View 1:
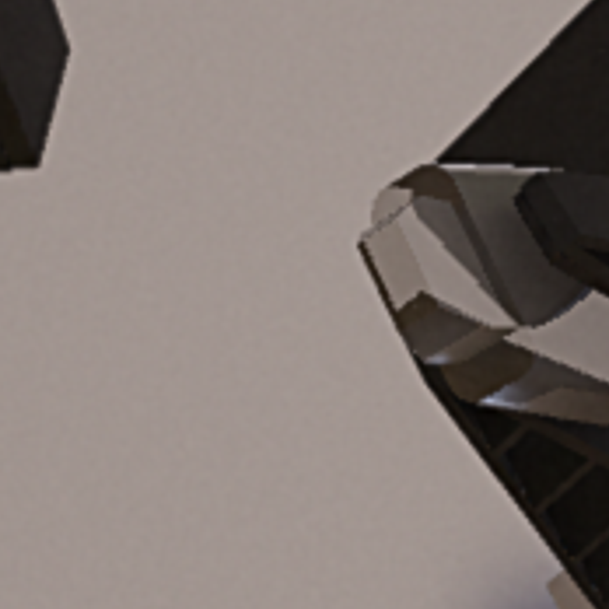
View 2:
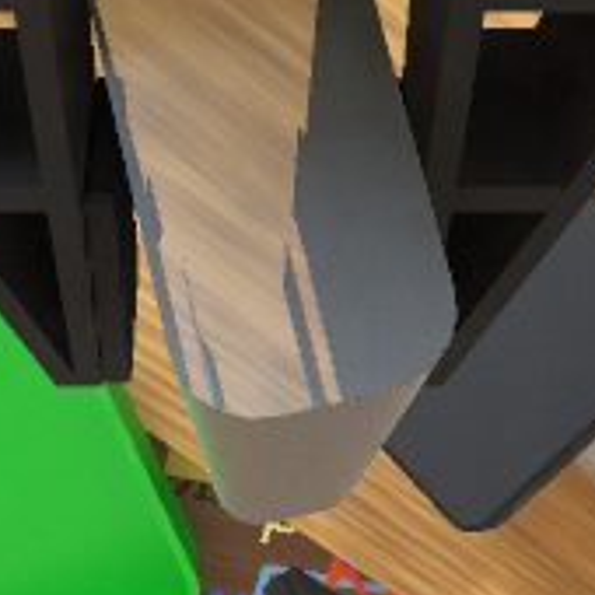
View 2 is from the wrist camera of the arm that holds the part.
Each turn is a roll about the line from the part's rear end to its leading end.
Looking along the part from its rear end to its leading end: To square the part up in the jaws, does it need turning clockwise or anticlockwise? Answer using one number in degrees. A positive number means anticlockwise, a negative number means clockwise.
-13

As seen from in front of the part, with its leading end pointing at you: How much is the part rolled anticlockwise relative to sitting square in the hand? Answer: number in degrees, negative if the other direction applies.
-13
